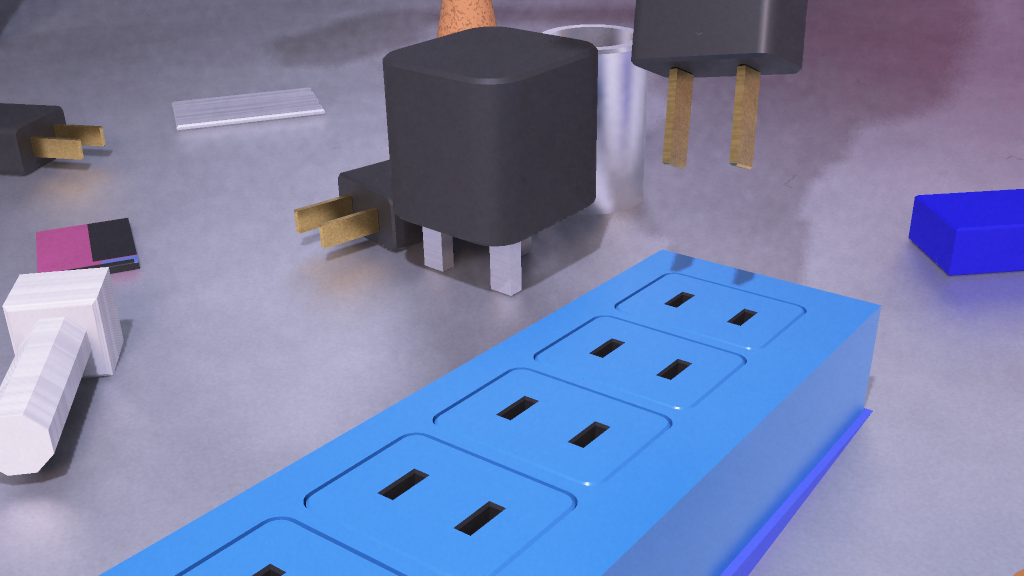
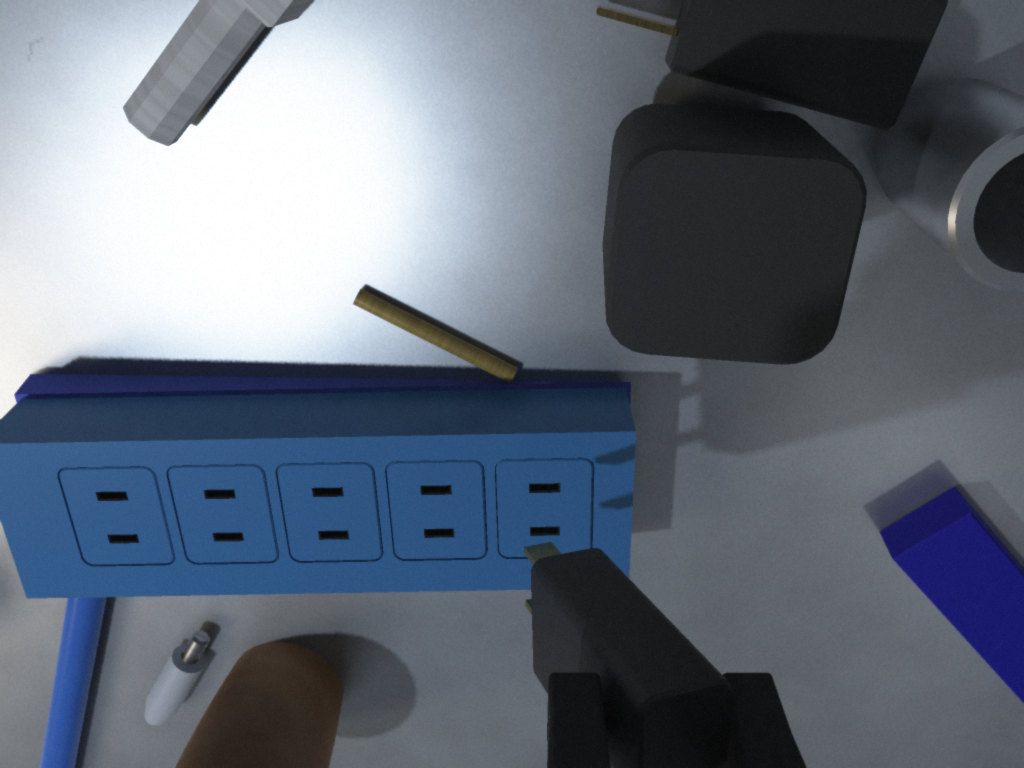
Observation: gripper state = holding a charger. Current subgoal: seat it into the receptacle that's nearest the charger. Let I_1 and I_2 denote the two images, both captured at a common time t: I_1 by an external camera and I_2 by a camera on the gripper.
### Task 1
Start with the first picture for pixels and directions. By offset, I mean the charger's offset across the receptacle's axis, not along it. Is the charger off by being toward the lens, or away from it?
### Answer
Toward the lens, 1 mm.
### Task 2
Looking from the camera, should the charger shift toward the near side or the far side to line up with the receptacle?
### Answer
Far side
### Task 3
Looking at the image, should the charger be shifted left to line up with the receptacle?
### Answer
No
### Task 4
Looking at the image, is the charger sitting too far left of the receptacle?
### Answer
Yes
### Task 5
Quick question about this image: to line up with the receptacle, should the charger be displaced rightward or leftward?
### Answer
It should be displaced rightward.
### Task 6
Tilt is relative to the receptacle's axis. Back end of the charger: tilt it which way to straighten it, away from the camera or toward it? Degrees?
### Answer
Toward the camera, 22°
